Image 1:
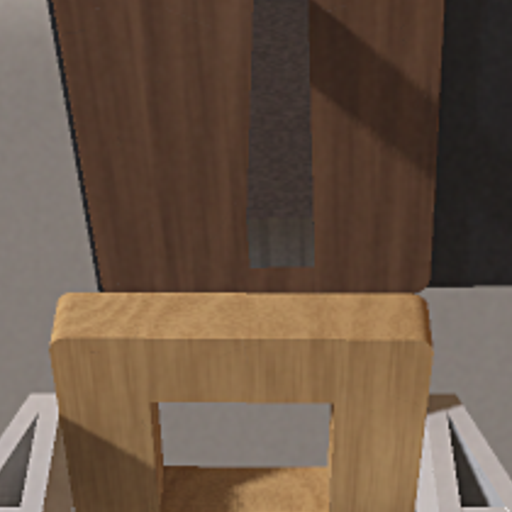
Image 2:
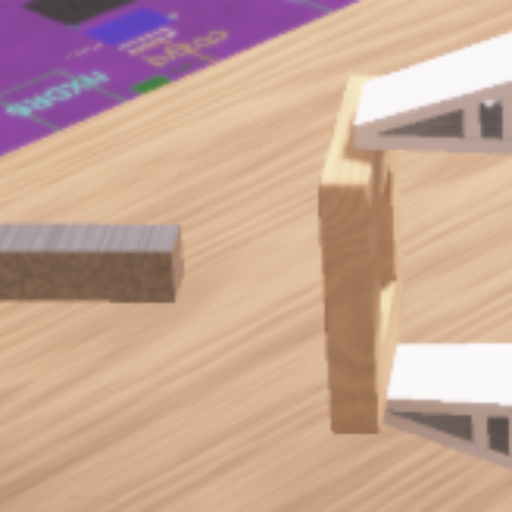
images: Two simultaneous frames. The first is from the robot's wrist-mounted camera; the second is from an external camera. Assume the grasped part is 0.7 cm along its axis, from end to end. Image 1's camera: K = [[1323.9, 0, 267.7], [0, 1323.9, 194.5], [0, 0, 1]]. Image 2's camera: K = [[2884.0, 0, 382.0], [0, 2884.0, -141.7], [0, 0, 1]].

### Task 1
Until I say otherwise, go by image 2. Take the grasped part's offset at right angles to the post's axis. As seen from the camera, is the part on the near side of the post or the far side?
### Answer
near

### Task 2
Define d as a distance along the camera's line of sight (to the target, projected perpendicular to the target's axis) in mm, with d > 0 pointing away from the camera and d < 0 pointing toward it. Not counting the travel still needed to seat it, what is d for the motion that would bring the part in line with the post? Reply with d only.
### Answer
5.0

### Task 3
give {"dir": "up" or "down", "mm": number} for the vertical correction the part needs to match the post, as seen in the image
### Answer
{"dir": "down", "mm": 2.0}

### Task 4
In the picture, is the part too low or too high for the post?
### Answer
It's too high in the picture.

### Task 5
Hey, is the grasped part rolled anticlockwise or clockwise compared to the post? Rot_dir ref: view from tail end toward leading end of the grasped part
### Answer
Clockwise

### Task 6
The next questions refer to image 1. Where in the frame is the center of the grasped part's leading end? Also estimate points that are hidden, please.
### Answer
(244, 413)

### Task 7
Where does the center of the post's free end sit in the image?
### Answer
(281, 243)

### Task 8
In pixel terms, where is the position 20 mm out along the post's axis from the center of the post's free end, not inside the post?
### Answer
(281, 365)

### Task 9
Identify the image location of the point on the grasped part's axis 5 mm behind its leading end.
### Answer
(243, 449)

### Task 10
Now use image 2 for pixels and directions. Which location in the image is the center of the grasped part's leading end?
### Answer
(339, 250)

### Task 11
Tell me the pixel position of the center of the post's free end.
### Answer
(178, 263)

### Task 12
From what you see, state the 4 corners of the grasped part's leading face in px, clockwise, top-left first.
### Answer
(348, 72), (360, 307), (330, 438), (317, 185)

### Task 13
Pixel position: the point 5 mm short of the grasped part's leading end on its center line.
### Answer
(375, 250)

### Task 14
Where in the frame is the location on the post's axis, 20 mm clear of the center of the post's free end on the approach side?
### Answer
(317, 264)

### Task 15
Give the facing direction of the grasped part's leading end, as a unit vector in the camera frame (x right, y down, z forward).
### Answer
[-0.99, 0.01, 0.11]

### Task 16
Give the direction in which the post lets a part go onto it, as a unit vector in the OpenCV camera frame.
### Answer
[-0.99, 0.01, 0.11]

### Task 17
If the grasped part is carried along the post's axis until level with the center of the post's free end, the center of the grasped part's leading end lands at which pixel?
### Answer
(172, 249)

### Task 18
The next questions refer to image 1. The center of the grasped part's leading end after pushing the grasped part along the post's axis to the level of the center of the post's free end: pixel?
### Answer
(248, 264)

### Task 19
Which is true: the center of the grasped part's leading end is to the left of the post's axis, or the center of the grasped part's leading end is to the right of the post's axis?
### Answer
Left
